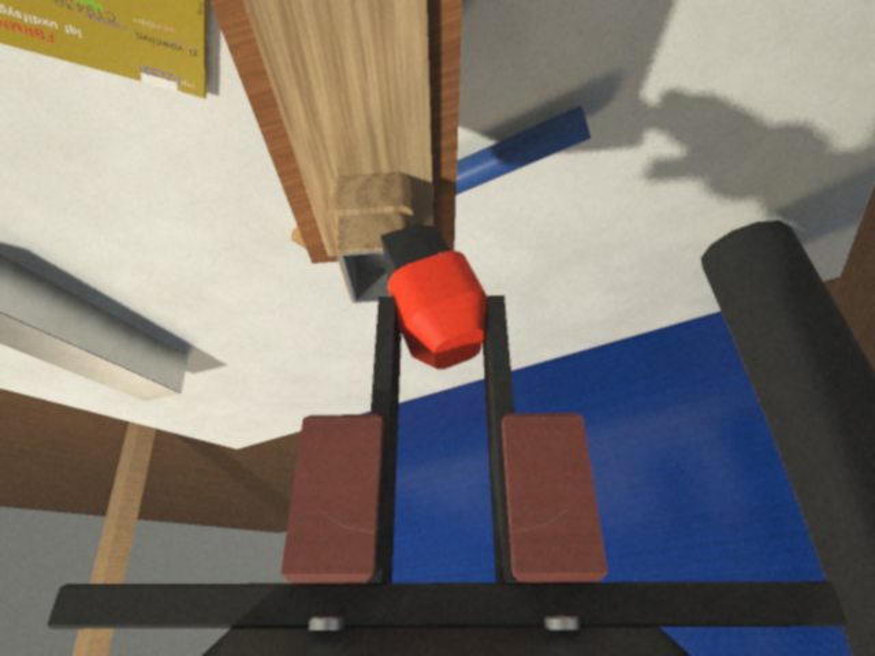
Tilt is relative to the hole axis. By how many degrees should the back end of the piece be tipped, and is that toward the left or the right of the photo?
17°, toward the left.

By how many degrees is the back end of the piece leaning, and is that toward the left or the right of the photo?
17°, toward the right.

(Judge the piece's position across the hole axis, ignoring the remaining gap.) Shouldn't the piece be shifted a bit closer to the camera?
No

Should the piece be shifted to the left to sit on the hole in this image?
Yes

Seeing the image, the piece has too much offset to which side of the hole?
The right

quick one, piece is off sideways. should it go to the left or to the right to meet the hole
to the left
